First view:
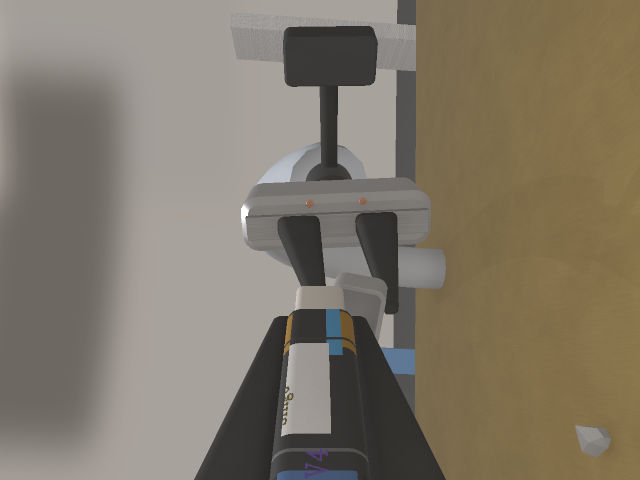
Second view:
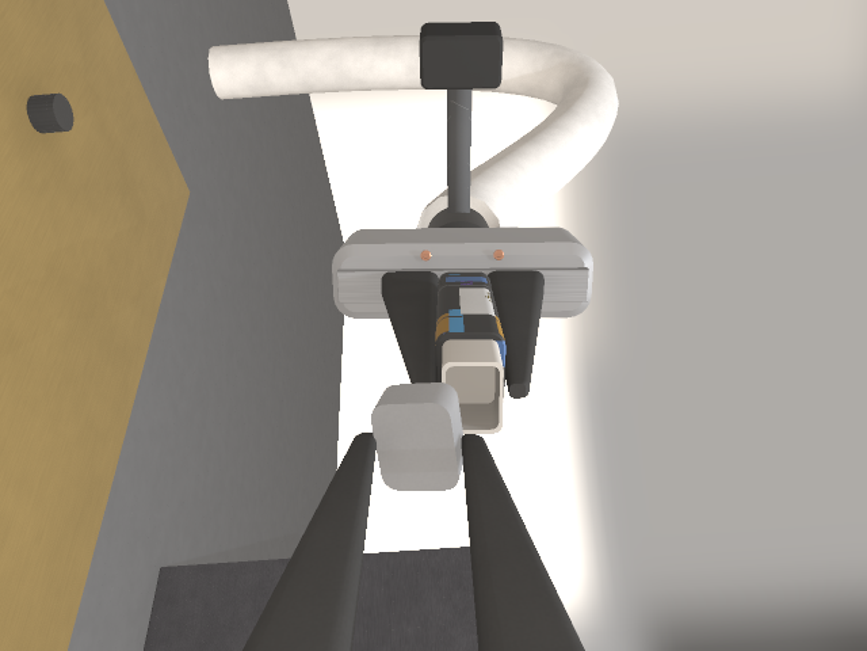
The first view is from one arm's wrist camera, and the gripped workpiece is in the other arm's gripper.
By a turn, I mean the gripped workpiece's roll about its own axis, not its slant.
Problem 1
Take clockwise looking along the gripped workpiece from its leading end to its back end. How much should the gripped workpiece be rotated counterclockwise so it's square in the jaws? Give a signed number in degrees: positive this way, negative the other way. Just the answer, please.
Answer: 9
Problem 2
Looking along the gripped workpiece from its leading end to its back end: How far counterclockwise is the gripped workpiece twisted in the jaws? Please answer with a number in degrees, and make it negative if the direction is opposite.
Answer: -9
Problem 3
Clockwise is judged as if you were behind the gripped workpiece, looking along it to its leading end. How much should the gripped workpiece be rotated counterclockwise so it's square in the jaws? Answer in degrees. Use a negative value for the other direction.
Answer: -9
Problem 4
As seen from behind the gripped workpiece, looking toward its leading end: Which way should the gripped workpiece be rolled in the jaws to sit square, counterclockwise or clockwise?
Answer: clockwise
